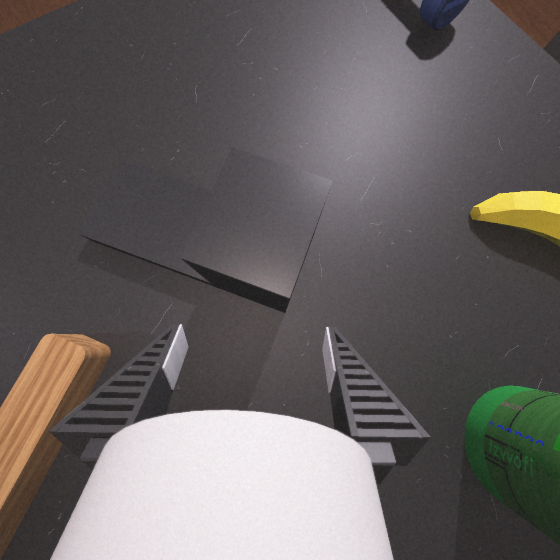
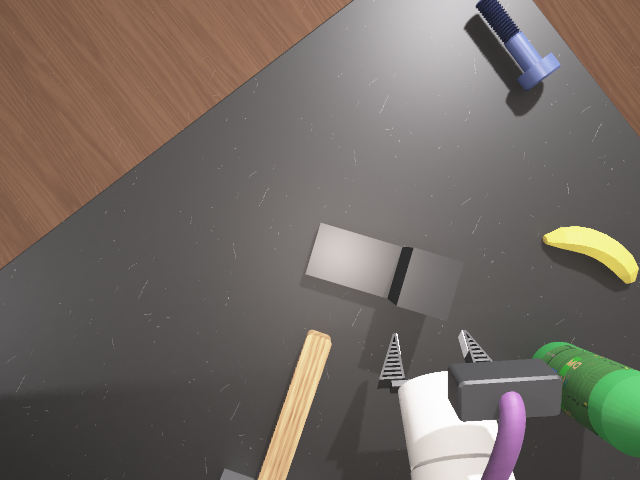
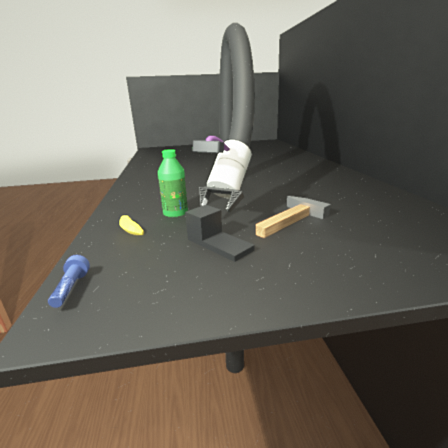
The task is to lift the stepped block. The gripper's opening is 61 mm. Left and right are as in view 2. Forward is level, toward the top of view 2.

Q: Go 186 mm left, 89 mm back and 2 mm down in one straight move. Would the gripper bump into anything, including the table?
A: No
